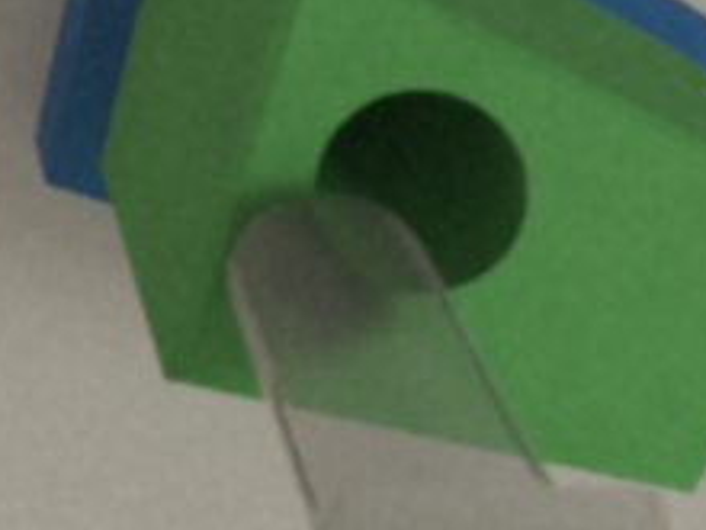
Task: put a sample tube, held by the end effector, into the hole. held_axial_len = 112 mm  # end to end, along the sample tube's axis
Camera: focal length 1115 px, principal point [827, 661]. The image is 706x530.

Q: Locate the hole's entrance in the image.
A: [426, 198]
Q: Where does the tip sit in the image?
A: [331, 281]
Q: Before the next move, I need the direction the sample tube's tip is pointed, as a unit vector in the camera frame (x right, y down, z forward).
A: [-0.47, -0.69, 0.55]
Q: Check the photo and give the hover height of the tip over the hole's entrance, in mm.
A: 2.7
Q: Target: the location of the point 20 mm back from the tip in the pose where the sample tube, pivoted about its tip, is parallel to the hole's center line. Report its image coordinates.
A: [380, 382]
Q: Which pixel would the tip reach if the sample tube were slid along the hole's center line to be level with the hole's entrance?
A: [326, 269]
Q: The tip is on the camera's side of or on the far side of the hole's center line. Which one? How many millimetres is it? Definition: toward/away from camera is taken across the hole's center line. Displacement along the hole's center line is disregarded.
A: 3.0 mm to the far side
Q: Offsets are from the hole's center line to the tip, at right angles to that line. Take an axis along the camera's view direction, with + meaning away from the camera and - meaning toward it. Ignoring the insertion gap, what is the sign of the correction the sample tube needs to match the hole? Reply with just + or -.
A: -
